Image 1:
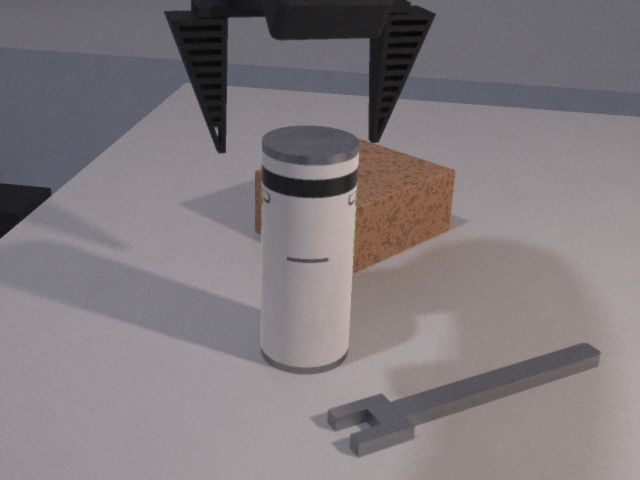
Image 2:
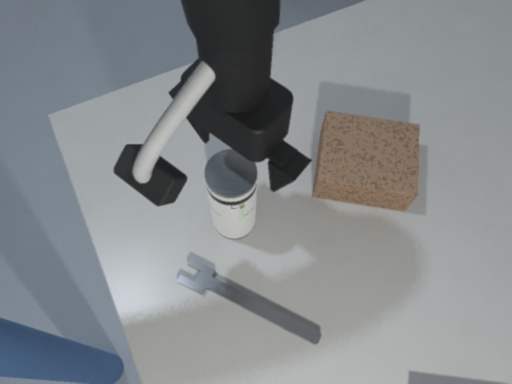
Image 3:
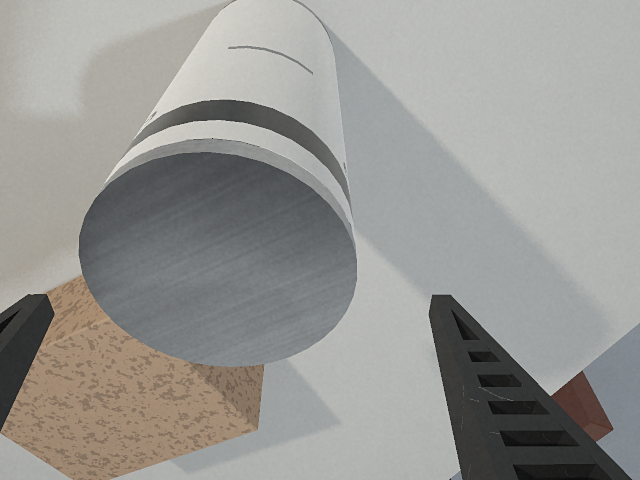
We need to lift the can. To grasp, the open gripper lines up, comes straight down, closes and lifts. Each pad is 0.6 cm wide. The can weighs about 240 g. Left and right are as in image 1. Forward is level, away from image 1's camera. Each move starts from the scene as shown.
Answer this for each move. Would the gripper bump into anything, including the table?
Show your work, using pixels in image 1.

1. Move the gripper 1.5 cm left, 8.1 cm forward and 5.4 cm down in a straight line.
Path of the gripper's tip: [299, 146] to [277, 183]
Height above the table: 12.6 cm to 7.1 cm
Nothing is in the way.
Answer: No

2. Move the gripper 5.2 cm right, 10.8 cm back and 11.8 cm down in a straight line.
Path of the gripper's tip: [299, 146] to [392, 439]
Height above the table: 12.6 cm to 0.7 cm
Nothing is in the way.
Answer: No

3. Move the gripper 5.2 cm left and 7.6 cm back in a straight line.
Path of the gripper's tip: [299, 146] to [188, 193]
Height above the table: 12.6 cm to 12.6 cm
After 1.9 cm, a finger hits the can at [356, 137].
Answer: Yes

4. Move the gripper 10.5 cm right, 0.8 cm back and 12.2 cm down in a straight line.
Path of the gripper's tip: [299, 146] to [464, 345]
Height above the table: 12.6 cm to 0.3 cm
After 3.0 cm, a finger hits the can at [263, 142].
Answer: Yes

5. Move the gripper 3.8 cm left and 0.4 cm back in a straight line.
Path of the gripper's tip: [299, 146] to [230, 146]
Height above the table: 12.6 cm to 12.6 cm
After 1.9 cm, a finger hits the can at [340, 129].
Answer: Yes
